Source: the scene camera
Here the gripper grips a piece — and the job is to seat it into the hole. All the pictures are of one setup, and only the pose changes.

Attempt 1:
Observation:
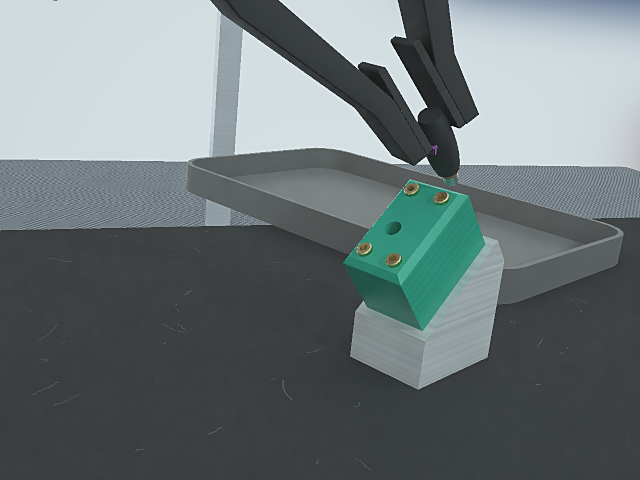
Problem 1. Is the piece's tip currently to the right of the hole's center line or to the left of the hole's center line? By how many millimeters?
Right, 21.5 mm

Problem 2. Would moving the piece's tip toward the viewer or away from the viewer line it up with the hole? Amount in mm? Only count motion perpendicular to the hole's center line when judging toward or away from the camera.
Toward, 8.5 mm
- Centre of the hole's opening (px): x=392, y=228
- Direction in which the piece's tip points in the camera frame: [0.35, 0.63, 0.70]

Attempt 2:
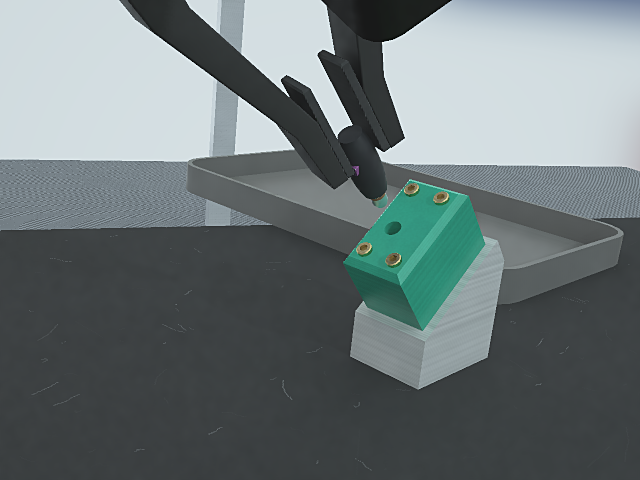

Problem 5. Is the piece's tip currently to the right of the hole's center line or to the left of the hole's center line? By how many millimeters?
0.0 mm

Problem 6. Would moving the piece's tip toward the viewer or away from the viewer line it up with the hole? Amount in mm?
0.0 mm
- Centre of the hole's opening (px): x=392, y=228
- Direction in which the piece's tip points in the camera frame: [0.36, 0.64, 0.68]

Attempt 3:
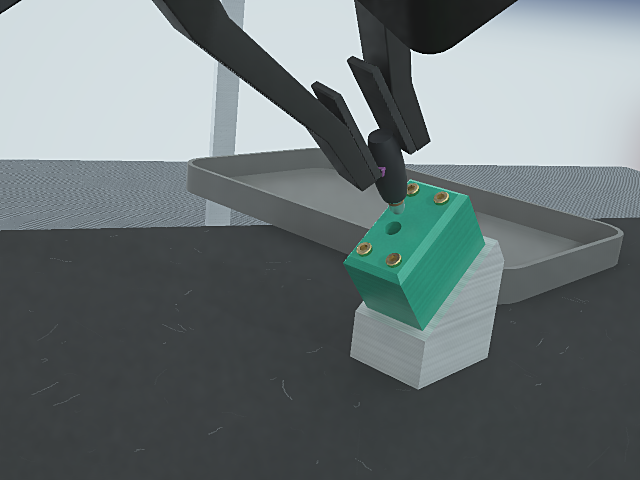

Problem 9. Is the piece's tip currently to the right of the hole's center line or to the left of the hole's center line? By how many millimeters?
Right, 3.5 mm

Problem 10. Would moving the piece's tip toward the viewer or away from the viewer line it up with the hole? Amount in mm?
Toward, 2.4 mm
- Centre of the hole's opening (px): x=392, y=228
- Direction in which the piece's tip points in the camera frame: [0.24, 0.73, 0.64]

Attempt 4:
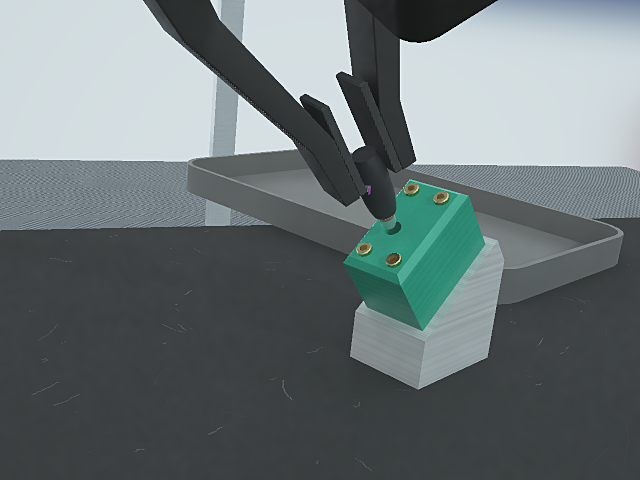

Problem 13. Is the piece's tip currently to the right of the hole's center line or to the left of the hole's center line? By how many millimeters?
Left, 0.5 mm

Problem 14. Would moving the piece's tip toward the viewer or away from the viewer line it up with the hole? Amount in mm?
Away, 1.1 mm
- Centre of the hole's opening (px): x=392, y=228
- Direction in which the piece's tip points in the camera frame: [0.32, 0.70, 0.64]

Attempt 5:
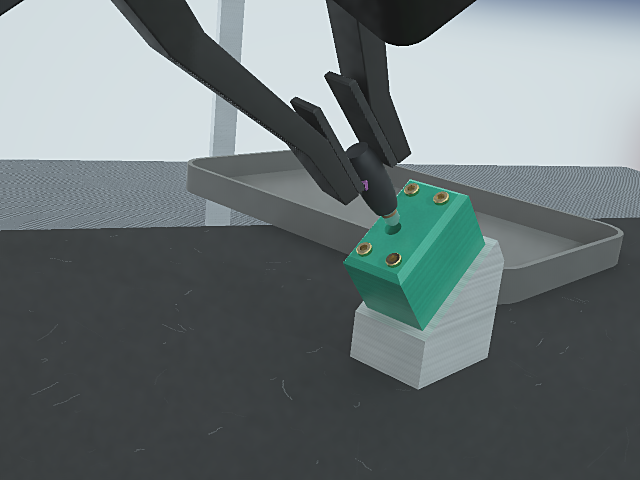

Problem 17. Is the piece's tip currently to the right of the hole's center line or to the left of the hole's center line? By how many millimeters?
Right, 1.0 mm

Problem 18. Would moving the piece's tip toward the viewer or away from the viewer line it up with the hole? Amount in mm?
Away, 1.3 mm
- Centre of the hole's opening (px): x=392, y=228
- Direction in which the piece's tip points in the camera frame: [0.43, 0.71, 0.56]

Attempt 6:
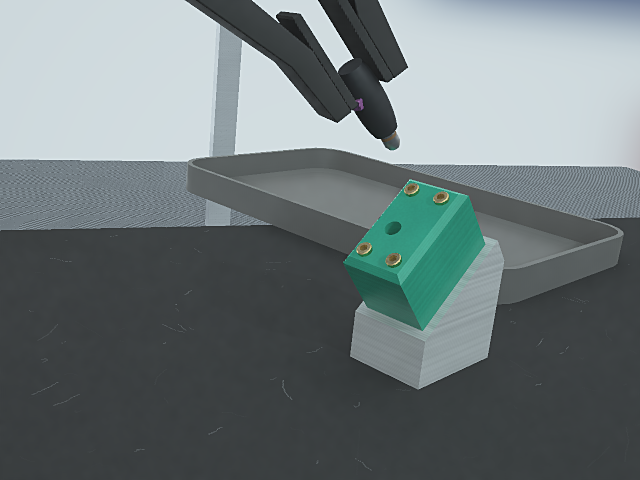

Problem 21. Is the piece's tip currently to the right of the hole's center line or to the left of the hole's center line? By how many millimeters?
Right, 9.7 mm

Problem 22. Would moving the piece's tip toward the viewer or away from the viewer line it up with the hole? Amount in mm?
Toward, 3.2 mm
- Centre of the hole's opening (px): x=392, y=228
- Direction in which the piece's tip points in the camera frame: [0.47, 0.69, 0.55]

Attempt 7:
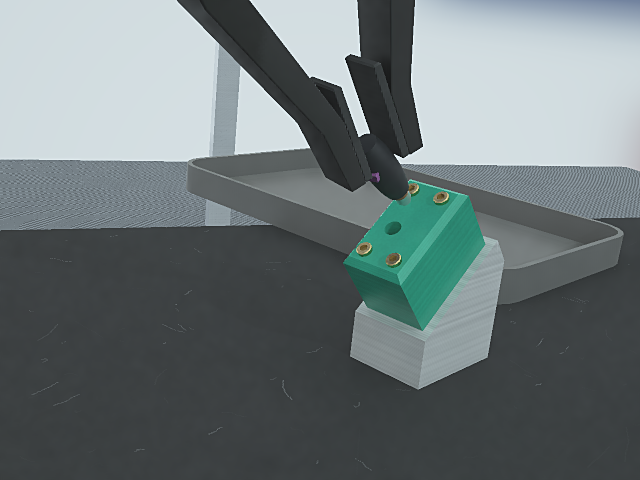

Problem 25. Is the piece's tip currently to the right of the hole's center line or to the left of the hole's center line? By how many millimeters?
Right, 6.7 mm

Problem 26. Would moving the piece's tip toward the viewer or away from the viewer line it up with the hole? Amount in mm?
Toward, 2.1 mm
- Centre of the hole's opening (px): x=392, y=228
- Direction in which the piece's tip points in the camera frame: [0.48, 0.53, 0.70]
